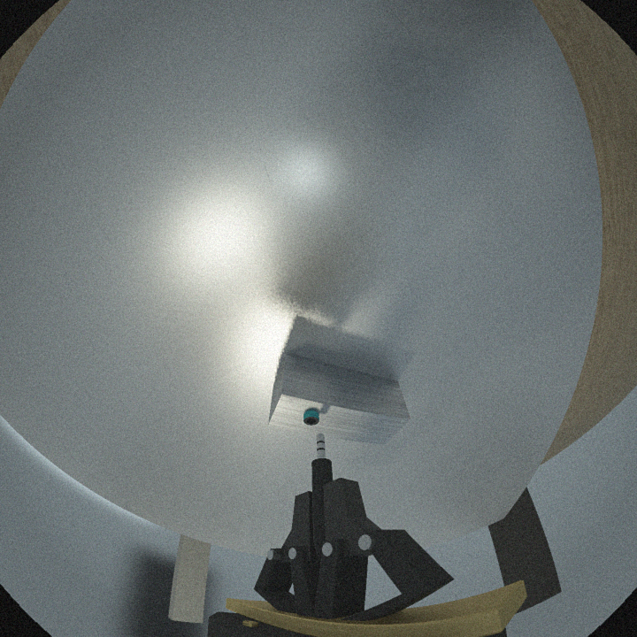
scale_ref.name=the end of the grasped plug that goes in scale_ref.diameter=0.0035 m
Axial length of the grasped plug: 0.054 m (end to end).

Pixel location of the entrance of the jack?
(311,421)
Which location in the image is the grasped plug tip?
(320,434)
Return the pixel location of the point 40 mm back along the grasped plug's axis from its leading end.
(324,522)
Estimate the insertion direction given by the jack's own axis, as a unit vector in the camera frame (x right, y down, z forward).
[-0.03, -0.54, 0.84]
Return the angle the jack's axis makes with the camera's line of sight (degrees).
55.2 deg
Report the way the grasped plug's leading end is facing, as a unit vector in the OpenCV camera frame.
[-0.04, -0.53, 0.84]
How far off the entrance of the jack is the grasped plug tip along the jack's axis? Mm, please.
5 mm
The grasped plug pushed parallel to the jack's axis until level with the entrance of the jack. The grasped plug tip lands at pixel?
(319,425)
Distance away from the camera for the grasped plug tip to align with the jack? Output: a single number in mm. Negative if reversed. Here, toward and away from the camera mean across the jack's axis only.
-4
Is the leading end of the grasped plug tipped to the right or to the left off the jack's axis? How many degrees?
left, 0.3 deg
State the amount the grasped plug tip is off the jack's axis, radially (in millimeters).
5 mm
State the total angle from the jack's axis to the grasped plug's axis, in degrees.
0.8 deg
